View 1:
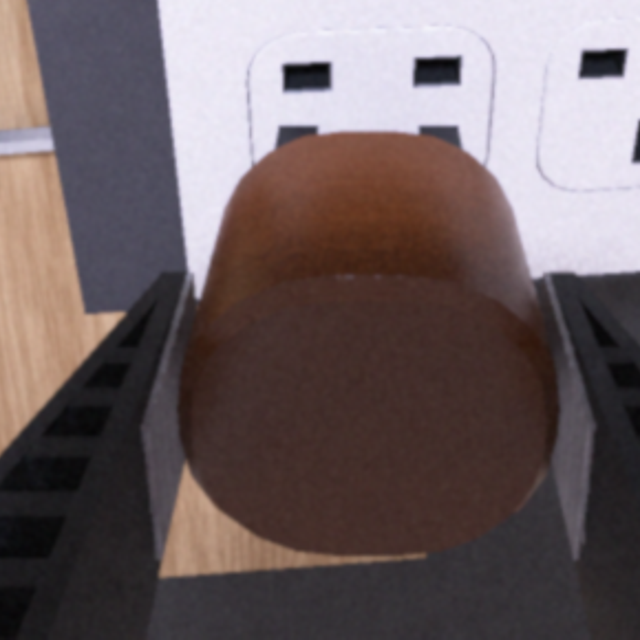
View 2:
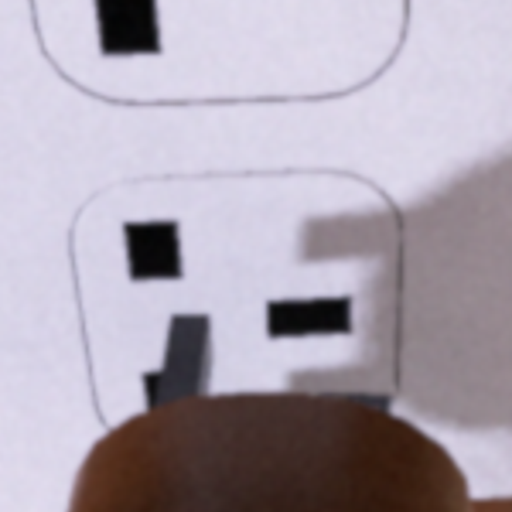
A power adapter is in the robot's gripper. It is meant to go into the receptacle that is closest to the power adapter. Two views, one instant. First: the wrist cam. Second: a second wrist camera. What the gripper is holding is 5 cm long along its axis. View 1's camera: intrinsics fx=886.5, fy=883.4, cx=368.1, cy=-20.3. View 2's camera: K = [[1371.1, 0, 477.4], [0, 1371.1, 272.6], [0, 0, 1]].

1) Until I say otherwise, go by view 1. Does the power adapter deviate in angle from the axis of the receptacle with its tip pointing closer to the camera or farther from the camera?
Farther

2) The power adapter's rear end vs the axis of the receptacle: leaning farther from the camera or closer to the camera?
Closer

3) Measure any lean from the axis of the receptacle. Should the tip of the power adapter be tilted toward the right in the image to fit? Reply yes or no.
no

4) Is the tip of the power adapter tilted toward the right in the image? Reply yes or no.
yes

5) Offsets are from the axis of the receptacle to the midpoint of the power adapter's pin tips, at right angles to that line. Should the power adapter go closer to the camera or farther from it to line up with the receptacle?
Closer

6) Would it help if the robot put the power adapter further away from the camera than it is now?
No

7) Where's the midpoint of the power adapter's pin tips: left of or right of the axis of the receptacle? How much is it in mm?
Left, 2 mm

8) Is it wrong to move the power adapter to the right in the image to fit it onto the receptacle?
No
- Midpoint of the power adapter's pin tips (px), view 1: (368, 186)
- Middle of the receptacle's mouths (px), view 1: (372, 121)
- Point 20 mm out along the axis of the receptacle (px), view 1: (385, 197)
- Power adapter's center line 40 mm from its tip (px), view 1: (368, 370)
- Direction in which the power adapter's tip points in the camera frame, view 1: [0.00, -0.33, 0.94]
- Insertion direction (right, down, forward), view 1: [-0.09, -0.44, 0.89]
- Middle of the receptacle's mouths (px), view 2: (244, 321)
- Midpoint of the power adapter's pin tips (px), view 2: (286, 401)
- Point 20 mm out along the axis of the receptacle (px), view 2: (250, 442)
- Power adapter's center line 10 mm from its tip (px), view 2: (281, 472)
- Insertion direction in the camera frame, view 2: [-0.16, -0.62, 0.77]
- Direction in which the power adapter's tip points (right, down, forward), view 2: [-0.04, -0.69, 0.72]
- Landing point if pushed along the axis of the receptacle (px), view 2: (281, 330)
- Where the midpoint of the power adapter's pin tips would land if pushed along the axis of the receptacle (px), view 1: (361, 141)

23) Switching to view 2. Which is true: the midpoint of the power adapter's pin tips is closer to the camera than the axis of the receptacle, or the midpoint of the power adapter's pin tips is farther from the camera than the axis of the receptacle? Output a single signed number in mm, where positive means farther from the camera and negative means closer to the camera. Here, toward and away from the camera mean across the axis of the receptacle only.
2
